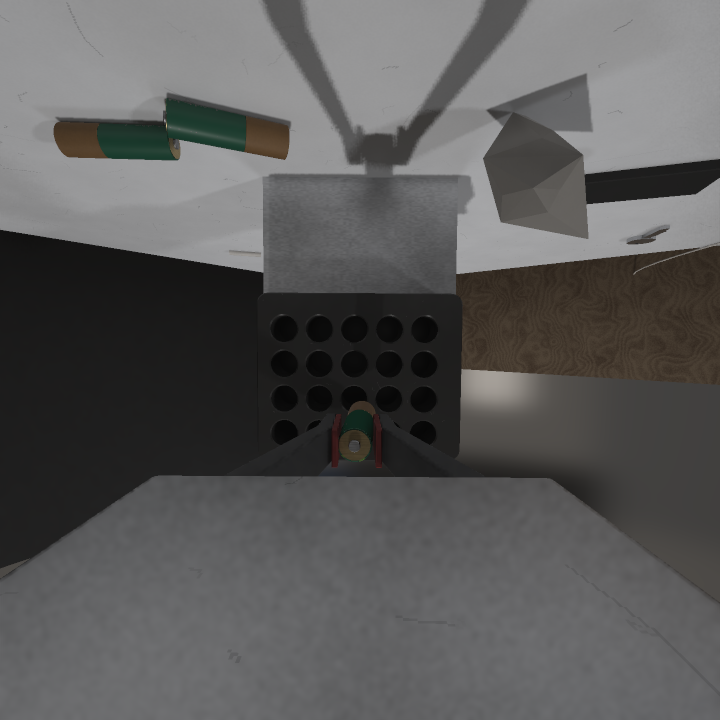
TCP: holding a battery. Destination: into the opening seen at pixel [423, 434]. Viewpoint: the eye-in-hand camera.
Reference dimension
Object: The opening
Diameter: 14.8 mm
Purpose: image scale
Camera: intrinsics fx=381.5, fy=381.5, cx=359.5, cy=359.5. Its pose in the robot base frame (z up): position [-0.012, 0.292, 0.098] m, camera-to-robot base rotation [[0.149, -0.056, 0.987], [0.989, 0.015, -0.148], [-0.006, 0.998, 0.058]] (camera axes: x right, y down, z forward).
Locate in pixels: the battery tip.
(362, 413)
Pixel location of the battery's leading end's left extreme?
(348, 413)
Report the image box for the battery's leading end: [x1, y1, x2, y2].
[349, 400, 375, 426]
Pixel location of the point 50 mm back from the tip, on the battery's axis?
(354, 445)
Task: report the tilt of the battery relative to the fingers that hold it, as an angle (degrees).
5 deg
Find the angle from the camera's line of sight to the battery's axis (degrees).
15 deg
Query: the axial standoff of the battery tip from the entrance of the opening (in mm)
9.3 mm
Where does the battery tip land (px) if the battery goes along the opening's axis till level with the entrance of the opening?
(362, 410)
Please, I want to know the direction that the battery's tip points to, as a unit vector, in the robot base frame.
[0.99, -0.08, -0.06]
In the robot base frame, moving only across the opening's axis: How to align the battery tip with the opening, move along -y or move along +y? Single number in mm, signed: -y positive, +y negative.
-34.0
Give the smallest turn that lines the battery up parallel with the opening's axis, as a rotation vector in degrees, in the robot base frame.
[-1, -3, -4]
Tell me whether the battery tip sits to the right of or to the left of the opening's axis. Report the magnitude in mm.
Left, 34.3 mm
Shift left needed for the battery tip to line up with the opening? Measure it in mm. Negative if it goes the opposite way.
-34.3
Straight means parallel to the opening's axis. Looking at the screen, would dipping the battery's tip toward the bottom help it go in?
Yes
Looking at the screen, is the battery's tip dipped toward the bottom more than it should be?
No
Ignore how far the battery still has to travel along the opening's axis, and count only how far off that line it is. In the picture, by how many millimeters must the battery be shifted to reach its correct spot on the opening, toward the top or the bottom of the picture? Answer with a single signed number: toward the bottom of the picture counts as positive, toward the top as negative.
+13.4 mm
